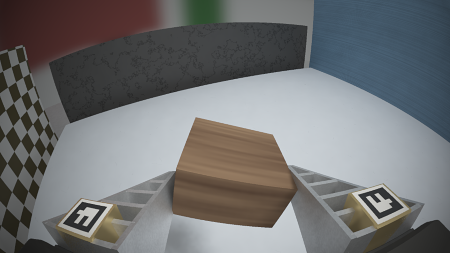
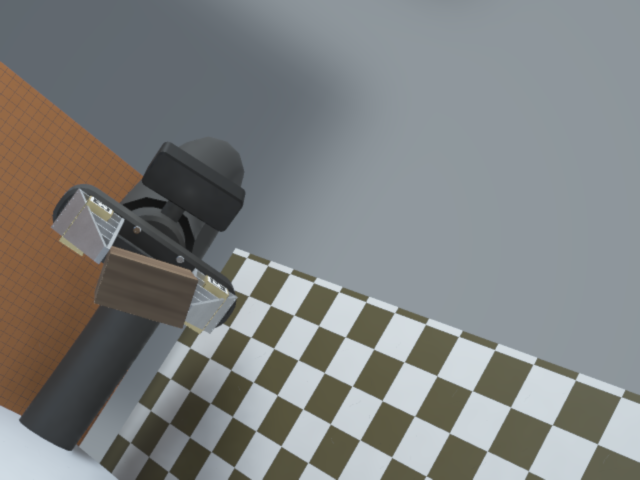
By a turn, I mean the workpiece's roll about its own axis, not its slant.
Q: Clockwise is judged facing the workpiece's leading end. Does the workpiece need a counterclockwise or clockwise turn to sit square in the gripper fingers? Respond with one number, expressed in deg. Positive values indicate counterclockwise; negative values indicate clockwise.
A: -17
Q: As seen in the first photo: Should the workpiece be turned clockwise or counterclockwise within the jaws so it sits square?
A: Counterclockwise
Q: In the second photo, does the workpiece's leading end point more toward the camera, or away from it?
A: Toward
